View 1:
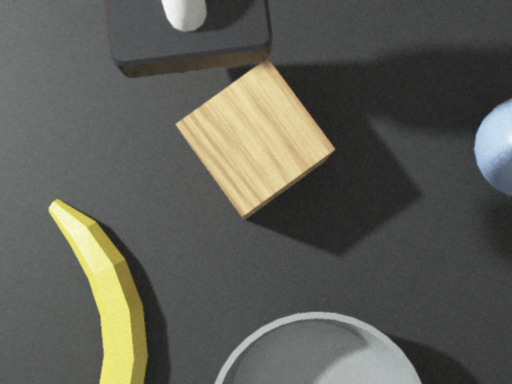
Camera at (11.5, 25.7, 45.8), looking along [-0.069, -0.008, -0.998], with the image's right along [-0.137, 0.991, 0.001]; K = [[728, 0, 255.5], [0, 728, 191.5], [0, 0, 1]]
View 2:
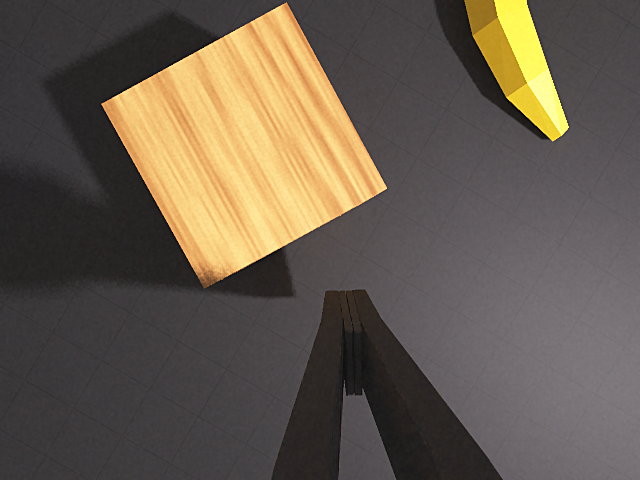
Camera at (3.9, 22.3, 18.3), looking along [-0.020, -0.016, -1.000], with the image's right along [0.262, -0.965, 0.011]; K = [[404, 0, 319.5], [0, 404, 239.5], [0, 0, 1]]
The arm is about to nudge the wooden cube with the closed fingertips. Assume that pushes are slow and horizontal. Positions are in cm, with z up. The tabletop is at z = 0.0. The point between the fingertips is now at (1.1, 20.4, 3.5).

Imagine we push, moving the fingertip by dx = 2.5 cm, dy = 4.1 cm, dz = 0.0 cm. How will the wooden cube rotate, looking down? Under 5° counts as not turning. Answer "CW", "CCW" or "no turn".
CW
